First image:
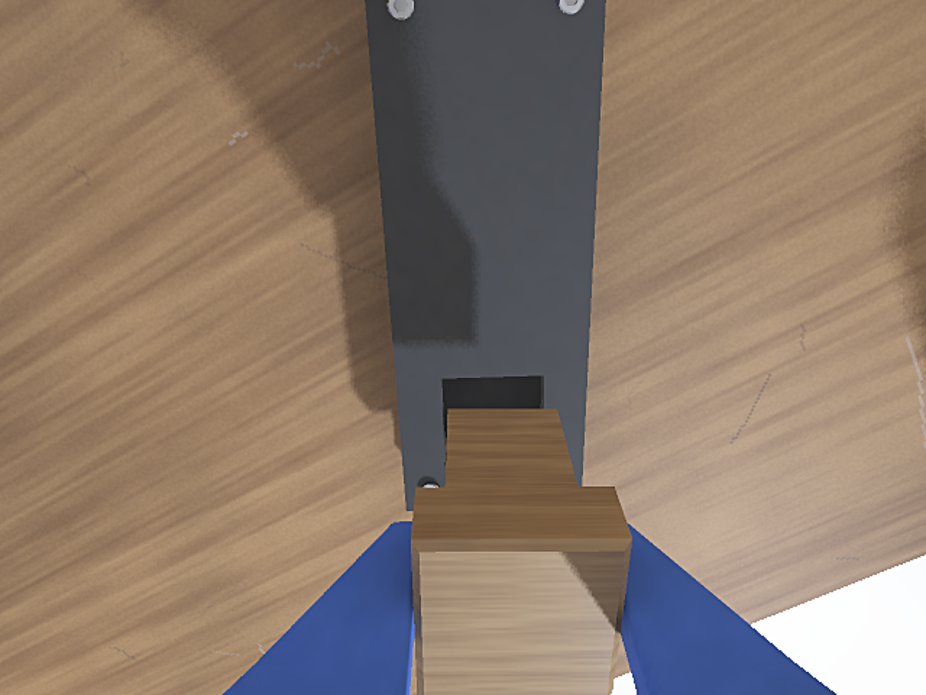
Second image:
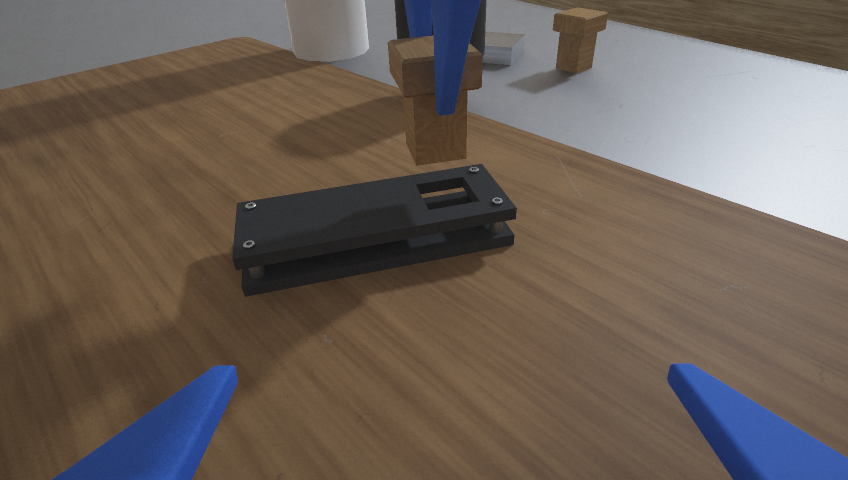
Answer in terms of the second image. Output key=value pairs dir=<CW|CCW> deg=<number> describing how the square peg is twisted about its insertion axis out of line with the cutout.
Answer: dir=CW deg=2
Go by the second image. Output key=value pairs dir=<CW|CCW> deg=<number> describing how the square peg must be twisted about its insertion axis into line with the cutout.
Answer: dir=CCW deg=2
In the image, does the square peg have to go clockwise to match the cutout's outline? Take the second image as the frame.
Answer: No.
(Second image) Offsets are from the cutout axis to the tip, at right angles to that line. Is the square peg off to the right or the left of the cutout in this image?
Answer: The left
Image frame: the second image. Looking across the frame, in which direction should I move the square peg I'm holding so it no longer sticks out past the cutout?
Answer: To the right.
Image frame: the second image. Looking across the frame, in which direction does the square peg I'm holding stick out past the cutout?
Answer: To the left.
